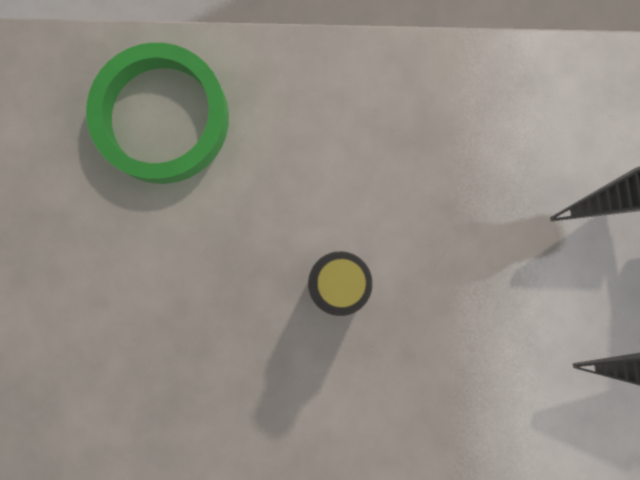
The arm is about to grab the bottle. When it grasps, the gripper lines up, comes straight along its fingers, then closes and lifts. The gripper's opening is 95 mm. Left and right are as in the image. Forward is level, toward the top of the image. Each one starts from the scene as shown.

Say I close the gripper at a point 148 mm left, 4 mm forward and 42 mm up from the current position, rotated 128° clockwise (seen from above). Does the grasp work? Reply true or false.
true

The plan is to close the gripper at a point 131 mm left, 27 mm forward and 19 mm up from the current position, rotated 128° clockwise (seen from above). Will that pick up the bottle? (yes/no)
yes

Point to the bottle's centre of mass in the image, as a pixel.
(339, 283)

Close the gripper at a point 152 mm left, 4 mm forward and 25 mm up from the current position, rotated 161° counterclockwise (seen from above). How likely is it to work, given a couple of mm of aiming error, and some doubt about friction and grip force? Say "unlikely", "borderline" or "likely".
likely

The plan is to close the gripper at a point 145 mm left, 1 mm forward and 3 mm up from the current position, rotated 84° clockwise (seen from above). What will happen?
It's held firmly, and lifts cleanly.

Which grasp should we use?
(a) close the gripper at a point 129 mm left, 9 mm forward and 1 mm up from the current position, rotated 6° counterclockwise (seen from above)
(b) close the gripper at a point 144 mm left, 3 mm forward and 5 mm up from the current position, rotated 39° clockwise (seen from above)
(b)

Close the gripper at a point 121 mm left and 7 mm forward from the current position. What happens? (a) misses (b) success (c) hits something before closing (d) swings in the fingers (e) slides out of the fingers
a

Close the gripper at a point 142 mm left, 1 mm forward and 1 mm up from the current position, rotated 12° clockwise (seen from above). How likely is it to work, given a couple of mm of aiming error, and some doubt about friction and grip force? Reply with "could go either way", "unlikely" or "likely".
could go either way

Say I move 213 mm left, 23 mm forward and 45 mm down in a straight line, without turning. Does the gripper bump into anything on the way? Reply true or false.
true
